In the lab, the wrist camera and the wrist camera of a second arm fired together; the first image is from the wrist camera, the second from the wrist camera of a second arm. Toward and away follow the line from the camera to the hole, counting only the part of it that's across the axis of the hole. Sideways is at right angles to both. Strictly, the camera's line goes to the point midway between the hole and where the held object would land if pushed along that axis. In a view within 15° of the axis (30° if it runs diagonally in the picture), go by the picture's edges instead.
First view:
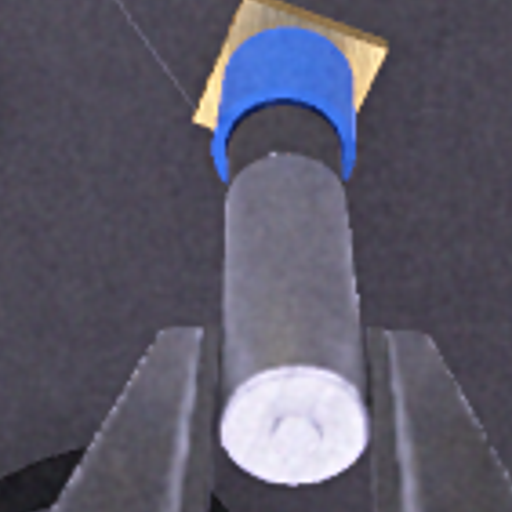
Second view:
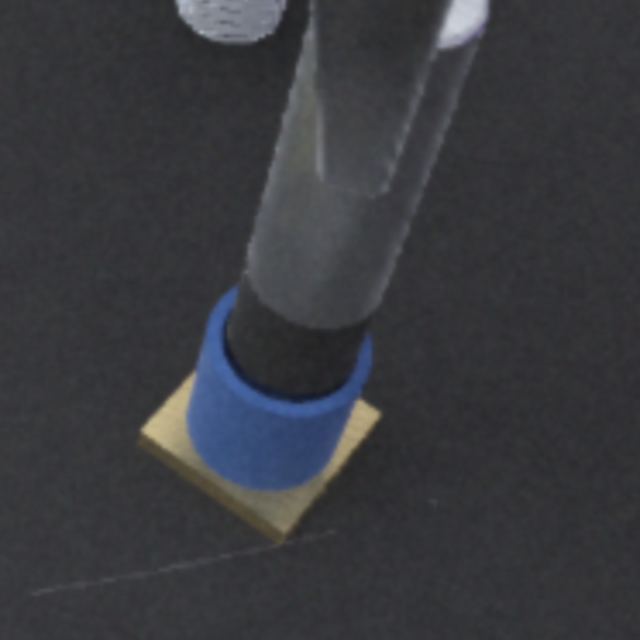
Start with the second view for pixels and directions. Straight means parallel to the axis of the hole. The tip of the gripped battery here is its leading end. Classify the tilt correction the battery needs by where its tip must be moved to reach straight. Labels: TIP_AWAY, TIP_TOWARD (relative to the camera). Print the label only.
TIP_AWAY
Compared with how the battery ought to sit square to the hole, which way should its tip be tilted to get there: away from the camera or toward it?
Away from the camera
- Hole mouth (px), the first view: (284, 150)
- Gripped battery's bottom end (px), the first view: (283, 153)
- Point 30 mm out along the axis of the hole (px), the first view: (274, 294)
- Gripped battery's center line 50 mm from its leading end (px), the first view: (295, 430)
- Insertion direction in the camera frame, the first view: [0.04, -0.45, 0.89]
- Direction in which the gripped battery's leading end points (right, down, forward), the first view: [-0.02, -0.45, 0.89]
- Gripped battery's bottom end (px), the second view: (292, 341)
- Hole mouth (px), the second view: (290, 343)
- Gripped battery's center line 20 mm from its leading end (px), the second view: (333, 219)
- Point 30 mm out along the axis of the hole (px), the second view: (349, 165)
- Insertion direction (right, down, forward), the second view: [-0.03, 0.54, 0.84]
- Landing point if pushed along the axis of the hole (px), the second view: (291, 343)
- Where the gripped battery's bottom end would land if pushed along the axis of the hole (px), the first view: (284, 151)
